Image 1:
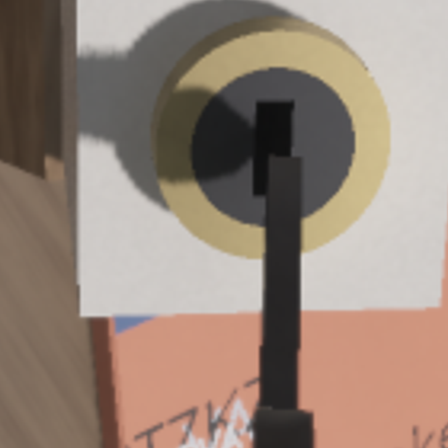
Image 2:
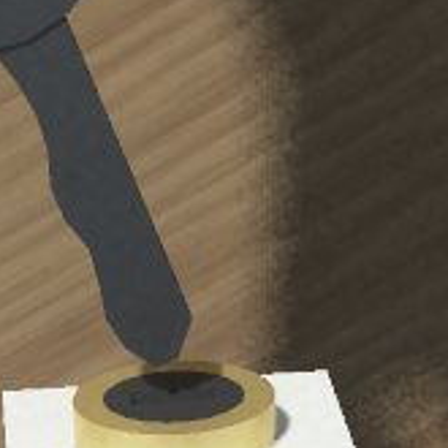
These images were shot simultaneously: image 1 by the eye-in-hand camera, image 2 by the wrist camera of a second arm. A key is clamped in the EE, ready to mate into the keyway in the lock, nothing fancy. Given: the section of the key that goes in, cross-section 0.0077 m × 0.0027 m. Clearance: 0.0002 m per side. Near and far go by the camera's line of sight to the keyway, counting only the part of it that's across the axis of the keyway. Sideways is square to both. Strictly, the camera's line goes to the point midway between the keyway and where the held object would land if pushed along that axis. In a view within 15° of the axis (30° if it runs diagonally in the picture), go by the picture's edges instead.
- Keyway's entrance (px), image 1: (272, 148)
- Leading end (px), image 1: (283, 170)
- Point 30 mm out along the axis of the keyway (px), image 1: (327, 283)
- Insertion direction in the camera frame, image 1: [-0.02, -0.48, 0.88]
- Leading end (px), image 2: (166, 360)
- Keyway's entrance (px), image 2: (173, 396)
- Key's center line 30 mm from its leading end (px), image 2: (38, 61)
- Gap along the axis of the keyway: 3.8 mm
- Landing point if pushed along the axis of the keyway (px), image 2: (167, 398)
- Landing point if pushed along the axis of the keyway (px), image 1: (277, 155)

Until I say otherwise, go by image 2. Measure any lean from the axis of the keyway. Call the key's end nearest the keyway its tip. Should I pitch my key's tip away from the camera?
Yes.

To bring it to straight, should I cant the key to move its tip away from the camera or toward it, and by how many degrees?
Tip away from the camera, 6°

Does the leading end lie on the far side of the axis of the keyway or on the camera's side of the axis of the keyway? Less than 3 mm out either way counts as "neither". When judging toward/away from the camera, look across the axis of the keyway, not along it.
neither

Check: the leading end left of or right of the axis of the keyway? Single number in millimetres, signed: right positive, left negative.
-0.6

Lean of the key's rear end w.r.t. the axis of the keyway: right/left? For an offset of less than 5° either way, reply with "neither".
Left

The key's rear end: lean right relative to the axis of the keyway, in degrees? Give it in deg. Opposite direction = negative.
-21

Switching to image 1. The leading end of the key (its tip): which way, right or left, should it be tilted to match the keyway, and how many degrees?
Left, 15°

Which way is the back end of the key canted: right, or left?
It's canted left.
